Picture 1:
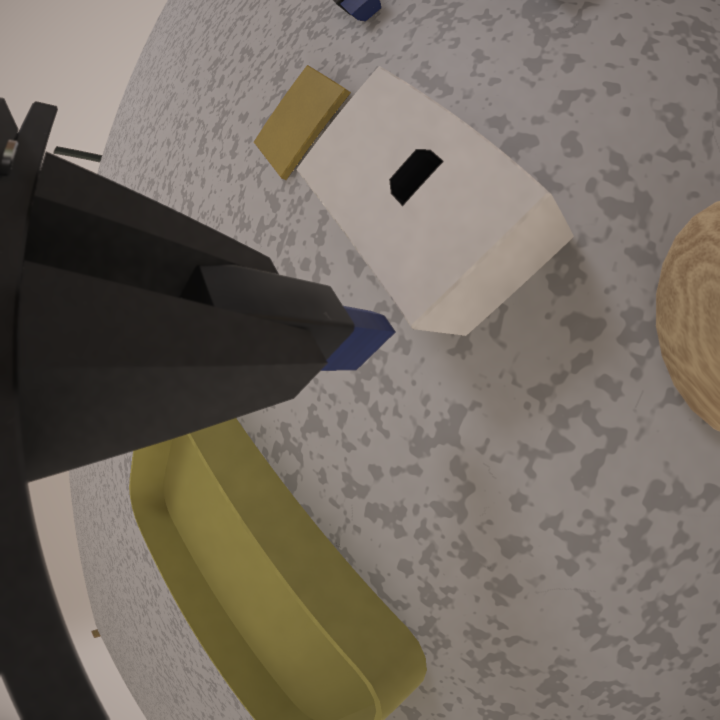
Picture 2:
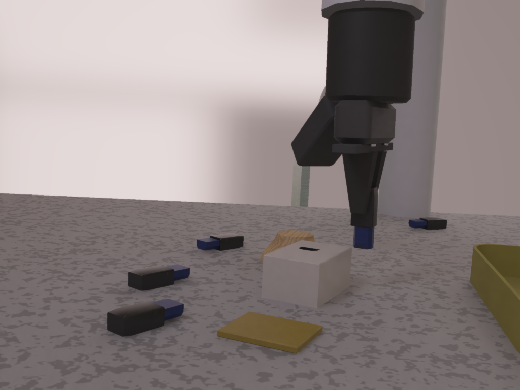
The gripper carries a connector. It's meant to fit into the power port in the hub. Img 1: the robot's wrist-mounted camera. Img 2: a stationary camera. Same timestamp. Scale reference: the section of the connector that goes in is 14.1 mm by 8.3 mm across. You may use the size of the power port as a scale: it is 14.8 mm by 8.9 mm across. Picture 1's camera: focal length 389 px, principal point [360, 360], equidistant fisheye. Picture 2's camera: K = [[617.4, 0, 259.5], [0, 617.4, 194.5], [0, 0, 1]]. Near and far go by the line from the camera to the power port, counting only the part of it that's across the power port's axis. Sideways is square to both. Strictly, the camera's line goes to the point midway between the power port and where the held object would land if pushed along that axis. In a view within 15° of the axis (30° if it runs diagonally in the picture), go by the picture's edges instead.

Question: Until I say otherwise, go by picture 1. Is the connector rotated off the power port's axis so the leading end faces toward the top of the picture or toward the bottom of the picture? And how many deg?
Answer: 1 degree down

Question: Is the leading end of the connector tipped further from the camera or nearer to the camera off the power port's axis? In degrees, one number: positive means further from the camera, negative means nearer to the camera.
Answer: 1
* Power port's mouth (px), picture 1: [412, 173]
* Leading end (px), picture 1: [367, 338]
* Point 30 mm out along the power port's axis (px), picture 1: [323, 117]
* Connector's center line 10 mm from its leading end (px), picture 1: [339, 335]
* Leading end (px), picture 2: [362, 247]
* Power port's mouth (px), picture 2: [308, 249]
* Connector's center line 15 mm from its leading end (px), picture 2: [363, 227]
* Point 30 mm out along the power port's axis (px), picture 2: [311, 208]
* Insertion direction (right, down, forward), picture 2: [-0.05, 0.99, 0.13]
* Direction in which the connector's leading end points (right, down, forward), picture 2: [-0.03, 0.99, 0.12]
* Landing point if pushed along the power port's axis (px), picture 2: [362, 250]
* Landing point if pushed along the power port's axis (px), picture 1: [372, 338]
